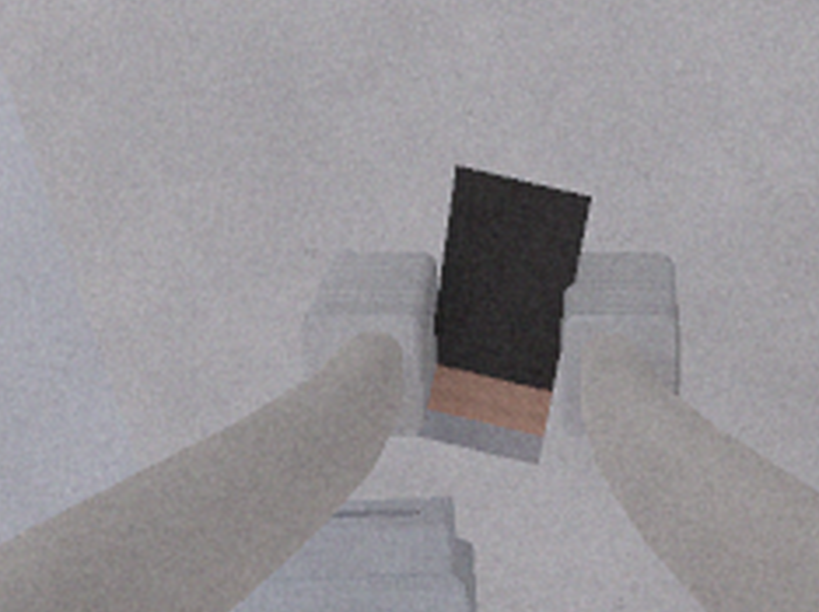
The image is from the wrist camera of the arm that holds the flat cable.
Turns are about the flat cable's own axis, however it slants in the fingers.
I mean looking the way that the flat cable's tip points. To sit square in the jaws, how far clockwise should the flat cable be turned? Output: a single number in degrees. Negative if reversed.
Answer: -9.6
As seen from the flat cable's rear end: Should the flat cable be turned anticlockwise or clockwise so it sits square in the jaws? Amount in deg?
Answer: anticlockwise, 9.6°
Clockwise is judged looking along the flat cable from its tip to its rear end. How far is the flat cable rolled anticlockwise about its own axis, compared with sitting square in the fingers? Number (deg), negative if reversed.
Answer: 9.6
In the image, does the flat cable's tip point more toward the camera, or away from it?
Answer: away
